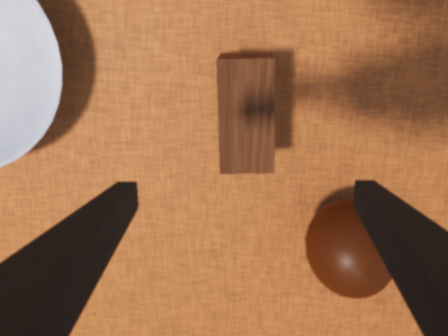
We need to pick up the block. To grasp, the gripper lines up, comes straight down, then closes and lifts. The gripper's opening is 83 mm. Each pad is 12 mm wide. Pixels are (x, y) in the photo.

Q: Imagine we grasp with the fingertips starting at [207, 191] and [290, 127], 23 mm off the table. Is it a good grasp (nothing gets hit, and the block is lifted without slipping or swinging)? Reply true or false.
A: false
